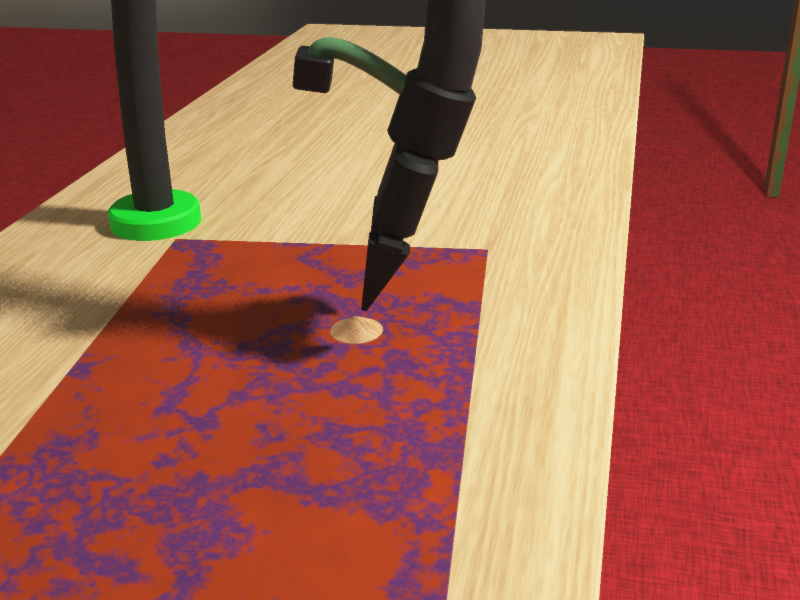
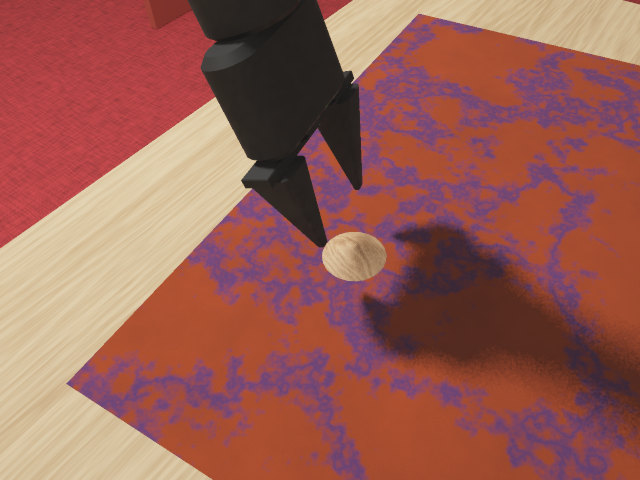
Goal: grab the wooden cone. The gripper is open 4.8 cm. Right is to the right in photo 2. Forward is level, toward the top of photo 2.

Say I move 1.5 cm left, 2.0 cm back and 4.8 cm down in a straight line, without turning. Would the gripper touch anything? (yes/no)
yes
